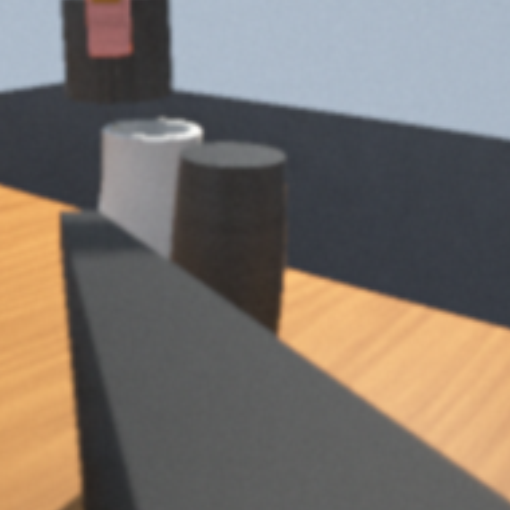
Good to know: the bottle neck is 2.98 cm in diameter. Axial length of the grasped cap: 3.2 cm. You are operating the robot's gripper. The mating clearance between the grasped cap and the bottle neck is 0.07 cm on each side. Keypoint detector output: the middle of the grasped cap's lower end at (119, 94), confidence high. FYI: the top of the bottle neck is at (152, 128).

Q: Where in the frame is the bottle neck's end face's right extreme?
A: (198, 128)

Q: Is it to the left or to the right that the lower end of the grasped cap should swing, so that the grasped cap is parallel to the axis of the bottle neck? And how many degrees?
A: Left, 3 degrees

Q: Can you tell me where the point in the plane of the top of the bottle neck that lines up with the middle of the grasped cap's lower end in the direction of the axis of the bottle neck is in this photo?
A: (119, 118)

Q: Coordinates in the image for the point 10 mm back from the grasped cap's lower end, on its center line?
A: (118, 63)

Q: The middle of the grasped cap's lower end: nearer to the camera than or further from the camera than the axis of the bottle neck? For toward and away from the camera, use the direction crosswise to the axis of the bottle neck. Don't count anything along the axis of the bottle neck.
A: Further
